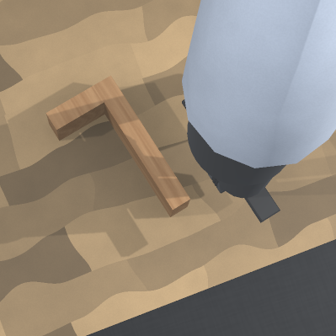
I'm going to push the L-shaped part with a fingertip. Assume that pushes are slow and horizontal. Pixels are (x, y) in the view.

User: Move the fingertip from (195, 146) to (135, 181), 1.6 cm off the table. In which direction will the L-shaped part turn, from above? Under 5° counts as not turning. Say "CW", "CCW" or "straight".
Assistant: CW
